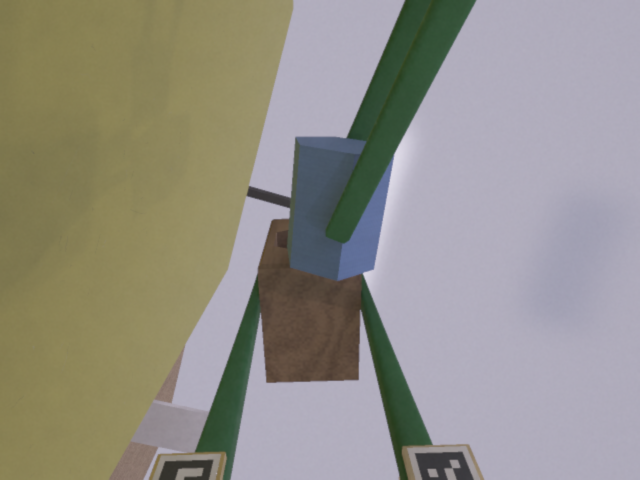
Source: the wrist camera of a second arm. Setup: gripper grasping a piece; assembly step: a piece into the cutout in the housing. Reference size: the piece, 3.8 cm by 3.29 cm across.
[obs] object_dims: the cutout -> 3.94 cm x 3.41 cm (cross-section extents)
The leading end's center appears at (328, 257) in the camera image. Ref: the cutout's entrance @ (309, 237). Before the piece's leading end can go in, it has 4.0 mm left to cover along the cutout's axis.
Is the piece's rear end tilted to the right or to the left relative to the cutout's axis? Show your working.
Leading end at (328, 257)
30 mm back along its center line: (337, 186)
If it were straight, that would be at (328, 184)
The difference has a component of 9.1 px to the right
At about 2.65 px/mm, that's 9.1 / 2.65 = 3.4 mm
Its rear end leans asin(3.4 / 30) = 7° that way, so its leading end points to the left
So: Right

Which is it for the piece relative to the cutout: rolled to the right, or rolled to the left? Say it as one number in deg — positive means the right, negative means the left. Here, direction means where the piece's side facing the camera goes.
6

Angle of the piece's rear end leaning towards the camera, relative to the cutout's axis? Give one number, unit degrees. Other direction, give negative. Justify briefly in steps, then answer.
If it were straight, the piece would be seen about 67° from end-on
It's seen about 64° from end-on
Its rear end leans 67 - 64 = 3° nearer to the camera, so its leading end points further from the camera
So: 3

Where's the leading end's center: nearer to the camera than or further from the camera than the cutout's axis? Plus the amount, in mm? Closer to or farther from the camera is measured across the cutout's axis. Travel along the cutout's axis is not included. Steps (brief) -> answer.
Leading end at (328, 257), cutout at (309, 237)
Gap along the axis ≈ 4.0 mm
Pushed straight in, it lands at (328, 266)
Its miss has a component of 28.7 px nearer to the camera
Scale that way ≈ 0.83 px/mm
Offset = 28.7 / 0.83 = 34.6 mm
So: Nearer, 34.6 mm
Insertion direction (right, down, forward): [0.02, 0.94, 0.34]
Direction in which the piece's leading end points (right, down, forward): [-0.10, 0.92, 0.39]
